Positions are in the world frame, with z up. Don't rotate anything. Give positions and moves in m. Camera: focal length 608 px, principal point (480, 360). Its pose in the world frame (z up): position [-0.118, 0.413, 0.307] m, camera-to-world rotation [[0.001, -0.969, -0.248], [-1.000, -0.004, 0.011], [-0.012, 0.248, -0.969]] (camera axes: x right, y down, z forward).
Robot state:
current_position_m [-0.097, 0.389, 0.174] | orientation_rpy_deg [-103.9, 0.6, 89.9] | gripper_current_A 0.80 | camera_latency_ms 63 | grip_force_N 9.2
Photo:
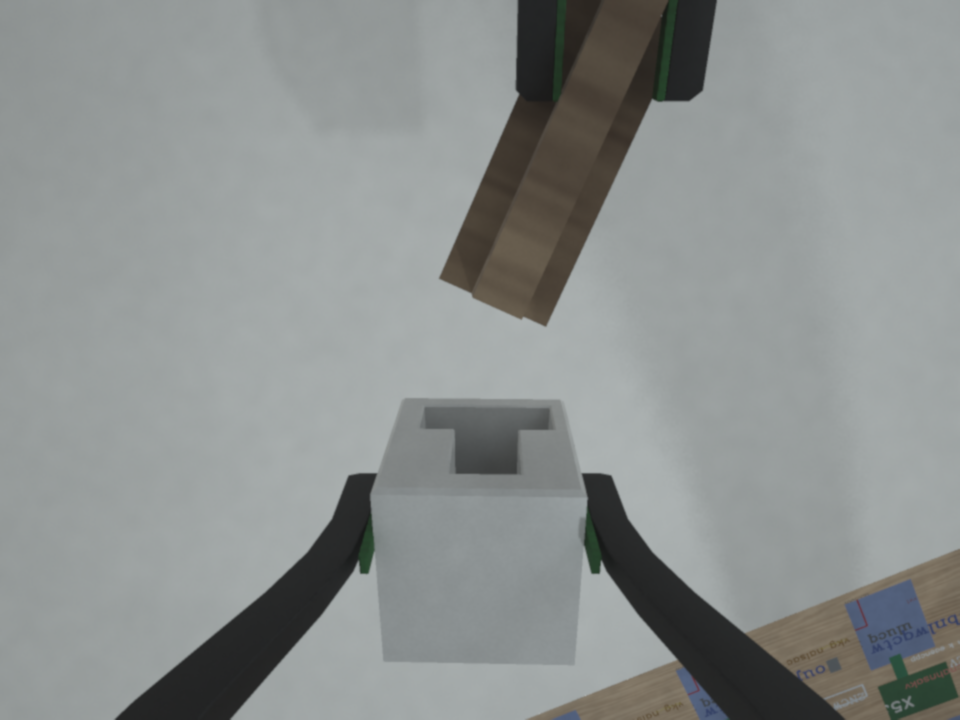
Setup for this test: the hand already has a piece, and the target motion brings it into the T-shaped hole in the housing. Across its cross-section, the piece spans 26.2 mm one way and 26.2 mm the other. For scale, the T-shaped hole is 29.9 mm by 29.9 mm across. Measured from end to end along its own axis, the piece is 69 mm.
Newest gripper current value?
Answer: 0.80 A
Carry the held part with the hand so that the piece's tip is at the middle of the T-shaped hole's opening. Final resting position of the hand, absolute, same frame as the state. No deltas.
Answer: [-0.125, 0.391, 0.179]
